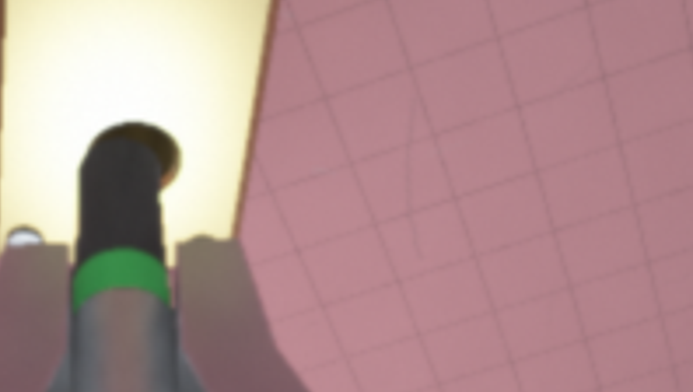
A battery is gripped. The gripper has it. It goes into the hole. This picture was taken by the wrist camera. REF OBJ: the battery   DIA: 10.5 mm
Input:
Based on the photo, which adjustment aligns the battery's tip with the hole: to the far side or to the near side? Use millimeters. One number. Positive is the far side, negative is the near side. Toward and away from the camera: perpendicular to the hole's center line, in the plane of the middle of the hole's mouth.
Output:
5.5
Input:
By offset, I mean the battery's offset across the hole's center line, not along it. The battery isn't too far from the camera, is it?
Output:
No, it isn't.
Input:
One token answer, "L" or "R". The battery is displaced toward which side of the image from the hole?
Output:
L
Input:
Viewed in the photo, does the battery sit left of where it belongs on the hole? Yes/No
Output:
Yes
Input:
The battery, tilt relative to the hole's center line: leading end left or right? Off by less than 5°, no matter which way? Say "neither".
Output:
neither
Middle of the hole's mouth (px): (133, 160)
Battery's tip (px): (118, 171)
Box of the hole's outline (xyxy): [90, 125, 175, 194]
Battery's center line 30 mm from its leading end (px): (123, 349)
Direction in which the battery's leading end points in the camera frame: [-0.06, -0.52, 0.85]
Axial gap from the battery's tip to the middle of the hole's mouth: 9.5 mm
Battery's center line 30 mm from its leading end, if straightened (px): (120, 349)
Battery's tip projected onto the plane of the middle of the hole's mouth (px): (117, 127)
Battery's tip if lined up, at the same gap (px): (135, 205)
